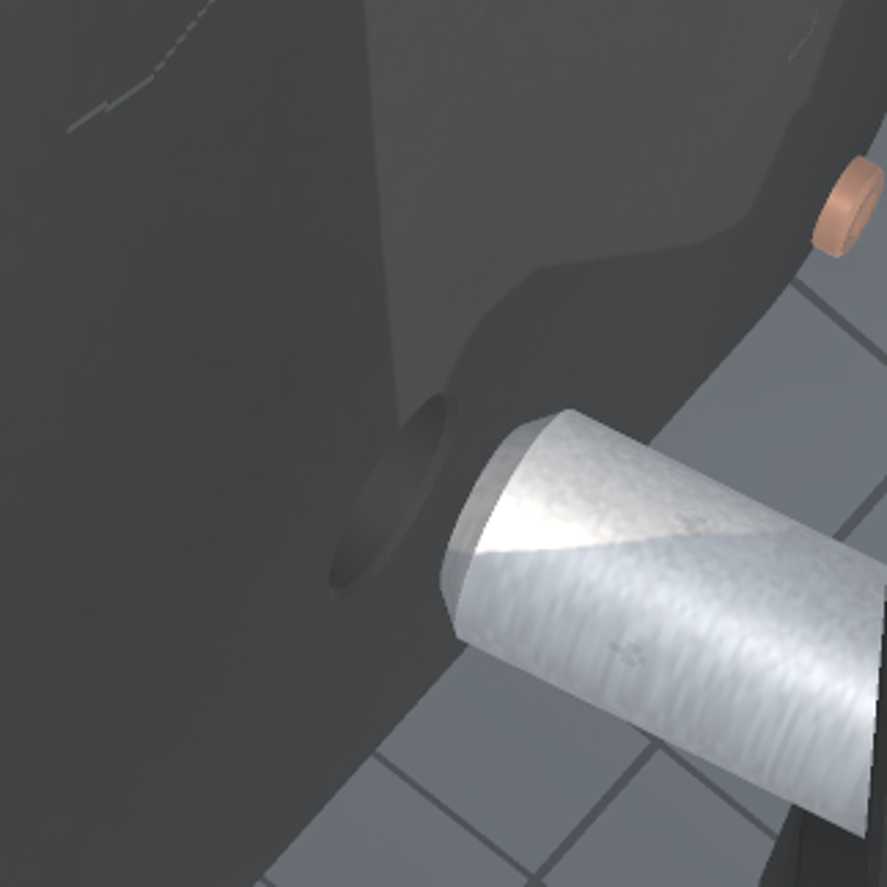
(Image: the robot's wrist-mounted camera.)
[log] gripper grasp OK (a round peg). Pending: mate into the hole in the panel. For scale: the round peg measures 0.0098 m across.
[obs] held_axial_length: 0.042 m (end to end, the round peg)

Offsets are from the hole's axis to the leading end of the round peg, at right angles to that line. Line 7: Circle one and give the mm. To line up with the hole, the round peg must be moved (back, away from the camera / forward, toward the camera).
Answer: Back, away from the camera, 20.5 mm
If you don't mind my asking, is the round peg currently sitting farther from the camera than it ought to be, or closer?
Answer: closer
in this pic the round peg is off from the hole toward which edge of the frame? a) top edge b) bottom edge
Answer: a
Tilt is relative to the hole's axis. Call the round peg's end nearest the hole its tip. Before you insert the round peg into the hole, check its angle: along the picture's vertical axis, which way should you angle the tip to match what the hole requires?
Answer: Up
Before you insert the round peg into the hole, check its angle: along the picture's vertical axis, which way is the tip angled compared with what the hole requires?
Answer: Down
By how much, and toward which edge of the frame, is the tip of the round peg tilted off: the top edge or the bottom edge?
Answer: 3° toward the bottom edge
